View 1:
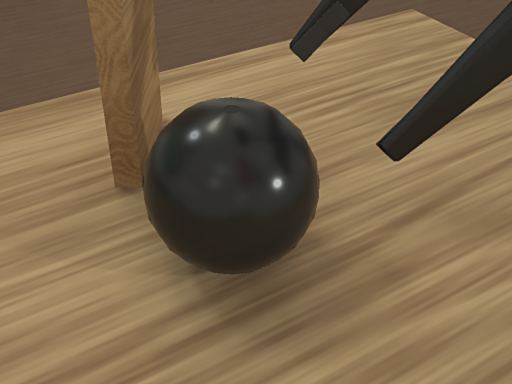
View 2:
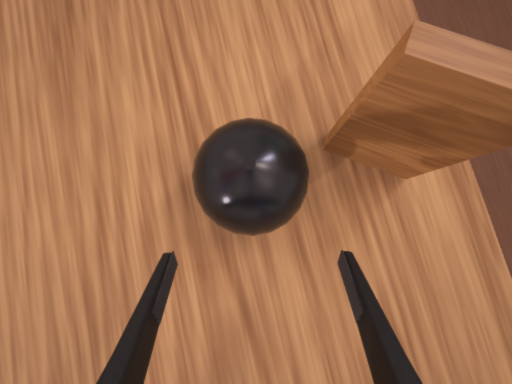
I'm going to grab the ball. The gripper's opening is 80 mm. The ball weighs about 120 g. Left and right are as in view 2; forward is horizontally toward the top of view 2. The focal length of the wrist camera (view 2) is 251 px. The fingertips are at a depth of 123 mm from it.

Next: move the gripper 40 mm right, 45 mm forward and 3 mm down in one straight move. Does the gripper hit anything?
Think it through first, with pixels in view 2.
Path of the gripper's tip: (257, 257) to (333, 168)
Height above the table: 68 mm to 65 mm
After 38 mm, a finger hits the ball at (228, 207).
Answer: Yes.
